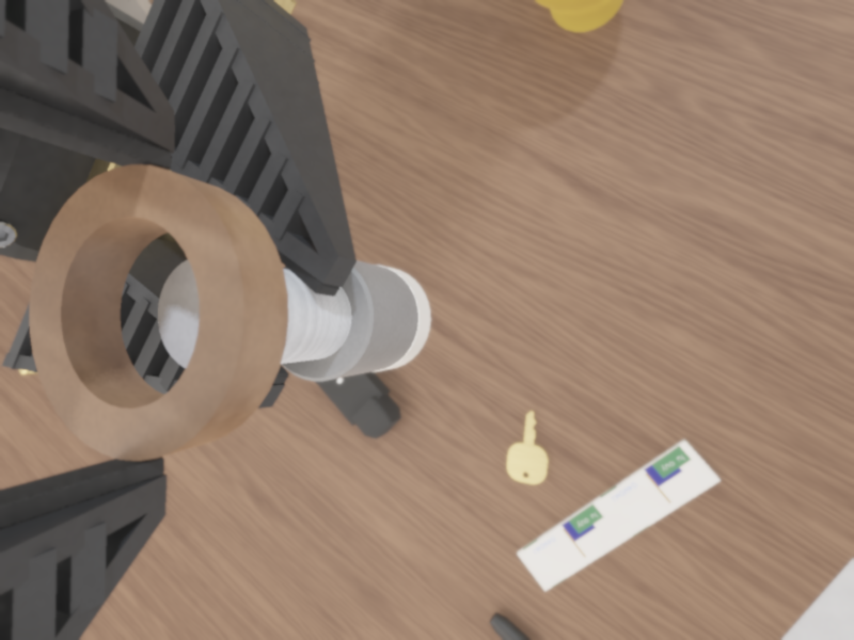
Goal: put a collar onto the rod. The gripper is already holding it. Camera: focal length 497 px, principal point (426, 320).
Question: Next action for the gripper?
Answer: It's lined up and straight, so guide it straight on.

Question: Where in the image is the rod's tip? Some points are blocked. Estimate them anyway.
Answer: (201, 314)

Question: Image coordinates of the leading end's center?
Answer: (180, 313)

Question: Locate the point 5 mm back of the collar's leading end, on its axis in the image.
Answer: (144, 312)

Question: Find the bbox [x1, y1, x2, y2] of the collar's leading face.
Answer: [90, 183, 290, 444]

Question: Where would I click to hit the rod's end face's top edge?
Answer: (202, 256)

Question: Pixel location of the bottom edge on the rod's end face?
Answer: (199, 372)

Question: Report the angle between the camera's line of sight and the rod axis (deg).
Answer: 45°

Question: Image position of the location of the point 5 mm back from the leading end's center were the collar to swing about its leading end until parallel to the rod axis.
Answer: (144, 312)

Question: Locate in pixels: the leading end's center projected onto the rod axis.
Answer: (181, 313)

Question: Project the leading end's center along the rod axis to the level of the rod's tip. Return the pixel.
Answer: (200, 314)
